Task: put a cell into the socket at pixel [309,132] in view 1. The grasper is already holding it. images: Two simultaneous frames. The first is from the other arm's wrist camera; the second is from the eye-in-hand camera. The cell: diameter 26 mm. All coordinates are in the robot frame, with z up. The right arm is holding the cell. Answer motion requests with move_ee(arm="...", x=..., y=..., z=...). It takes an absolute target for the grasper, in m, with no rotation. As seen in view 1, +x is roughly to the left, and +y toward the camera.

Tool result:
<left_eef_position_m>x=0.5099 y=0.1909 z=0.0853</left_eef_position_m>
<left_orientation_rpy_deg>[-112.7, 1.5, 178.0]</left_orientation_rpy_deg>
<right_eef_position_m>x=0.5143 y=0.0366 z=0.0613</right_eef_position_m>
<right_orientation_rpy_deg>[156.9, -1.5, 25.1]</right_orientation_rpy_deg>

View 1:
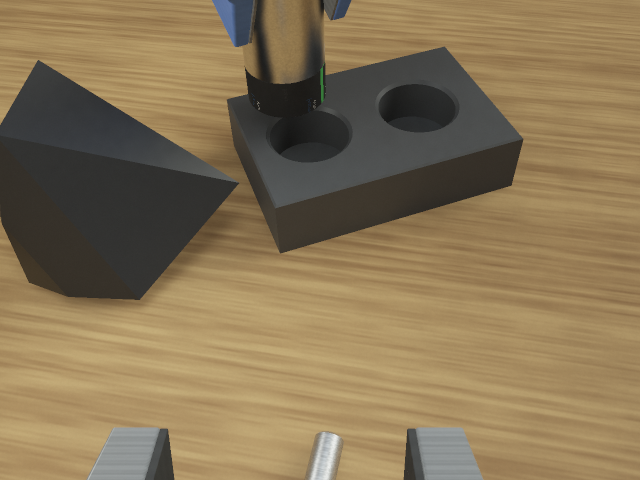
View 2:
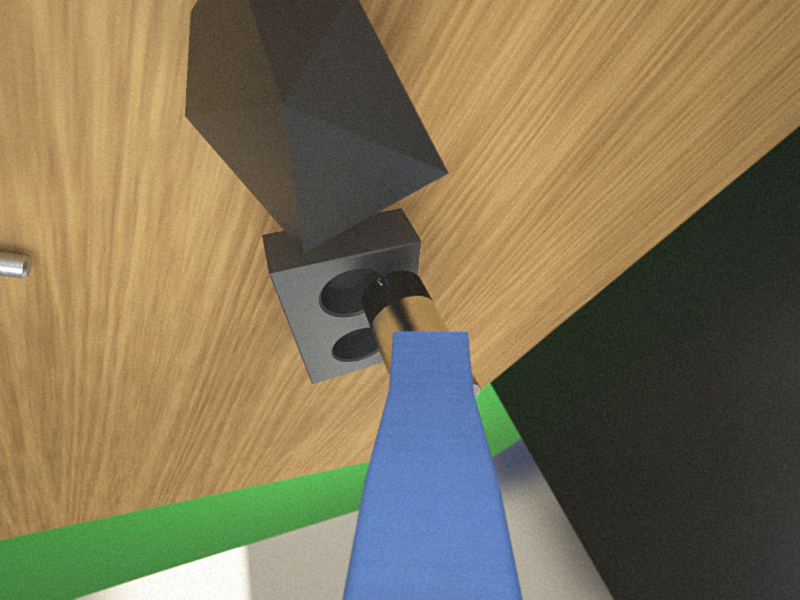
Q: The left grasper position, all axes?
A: x=0.5099 y=0.1909 z=0.0853
